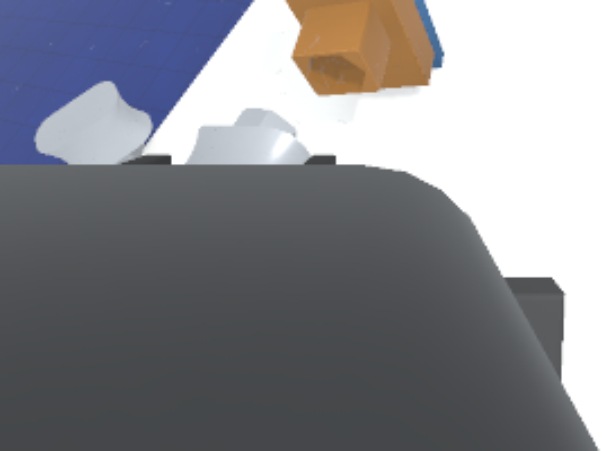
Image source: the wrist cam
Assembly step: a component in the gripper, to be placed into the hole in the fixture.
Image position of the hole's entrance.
[336, 74]
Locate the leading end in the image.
[271, 127]
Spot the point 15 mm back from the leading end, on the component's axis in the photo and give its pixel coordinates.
[250, 161]
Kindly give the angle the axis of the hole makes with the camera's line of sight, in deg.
54°
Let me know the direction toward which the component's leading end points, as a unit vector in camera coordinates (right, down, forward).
[0.35, -0.78, 0.53]
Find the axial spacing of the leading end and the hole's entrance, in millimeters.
24.9 mm
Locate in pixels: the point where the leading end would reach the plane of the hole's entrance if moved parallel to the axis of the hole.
[290, 69]
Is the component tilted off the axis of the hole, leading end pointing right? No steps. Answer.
yes
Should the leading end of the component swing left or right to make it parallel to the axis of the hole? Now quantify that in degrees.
left, 11°
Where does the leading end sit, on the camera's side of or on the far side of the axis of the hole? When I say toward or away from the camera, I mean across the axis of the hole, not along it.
far side
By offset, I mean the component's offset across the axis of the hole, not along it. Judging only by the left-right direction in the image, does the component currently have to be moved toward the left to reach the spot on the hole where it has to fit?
No
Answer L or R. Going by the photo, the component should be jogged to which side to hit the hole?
R
